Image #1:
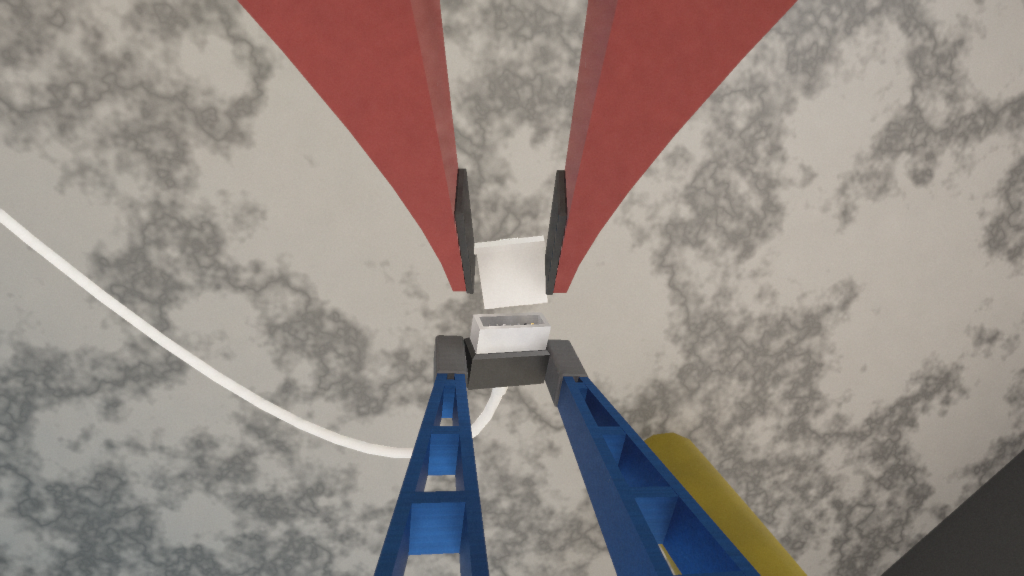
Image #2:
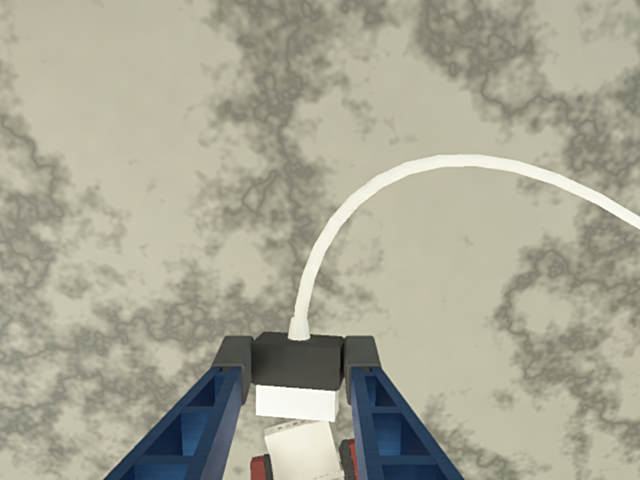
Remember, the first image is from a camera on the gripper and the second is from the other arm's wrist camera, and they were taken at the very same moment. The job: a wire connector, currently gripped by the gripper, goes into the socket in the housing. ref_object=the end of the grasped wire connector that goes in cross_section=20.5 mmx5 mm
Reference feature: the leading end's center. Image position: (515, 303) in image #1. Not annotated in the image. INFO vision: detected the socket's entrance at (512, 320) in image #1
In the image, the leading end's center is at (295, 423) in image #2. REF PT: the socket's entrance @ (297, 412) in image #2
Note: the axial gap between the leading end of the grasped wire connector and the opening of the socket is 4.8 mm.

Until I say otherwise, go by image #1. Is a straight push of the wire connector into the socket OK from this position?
Not yet. Swing the wire connector's rear end 16° right and 4° closer to the camera, pivoting on its leading end. Twist it 17° counterclockwise, as seen from its rear end. Shift the wire connector 3.2 mm closer to the camera. Then guide it straight in.
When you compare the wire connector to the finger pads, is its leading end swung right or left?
right
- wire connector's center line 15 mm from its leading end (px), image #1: (511, 260)
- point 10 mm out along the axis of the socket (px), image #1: (517, 294)
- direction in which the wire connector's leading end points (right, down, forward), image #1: [0.11, 0.92, 0.38]
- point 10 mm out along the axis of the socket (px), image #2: (297, 443)
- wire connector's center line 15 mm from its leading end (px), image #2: (306, 464)
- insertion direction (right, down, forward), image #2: [0.02, -1.00, -0.09]
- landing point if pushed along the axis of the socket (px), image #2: (295, 408)
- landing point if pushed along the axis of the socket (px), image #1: (513, 315)
